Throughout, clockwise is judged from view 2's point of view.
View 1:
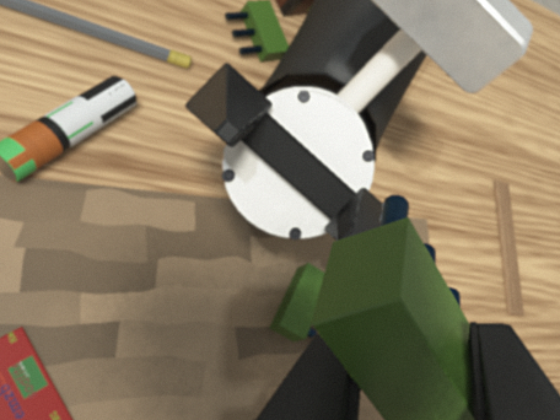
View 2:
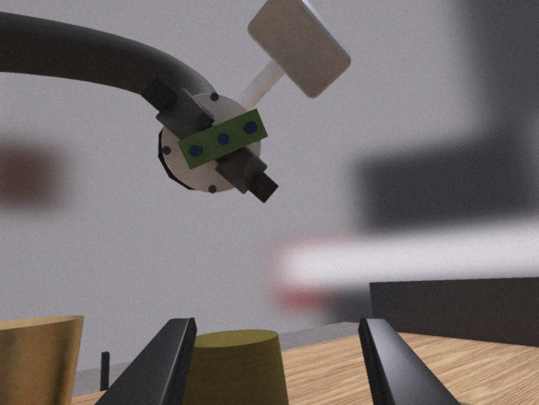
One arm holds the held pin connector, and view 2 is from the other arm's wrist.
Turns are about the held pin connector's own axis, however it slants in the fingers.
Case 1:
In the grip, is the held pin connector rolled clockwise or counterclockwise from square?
clockwise
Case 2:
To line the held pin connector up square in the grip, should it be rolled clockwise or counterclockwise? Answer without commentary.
counterclockwise
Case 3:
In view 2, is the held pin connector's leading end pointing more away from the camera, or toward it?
toward
